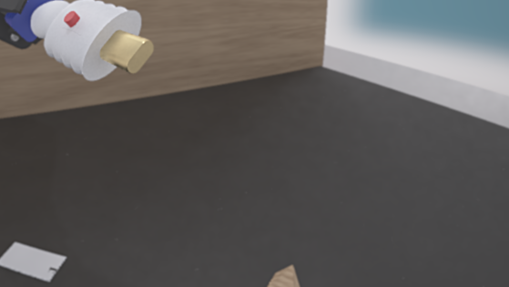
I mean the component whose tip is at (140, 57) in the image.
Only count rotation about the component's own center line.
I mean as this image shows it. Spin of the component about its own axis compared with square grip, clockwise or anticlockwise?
Clockwise
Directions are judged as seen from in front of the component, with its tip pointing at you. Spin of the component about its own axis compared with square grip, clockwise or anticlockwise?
Clockwise
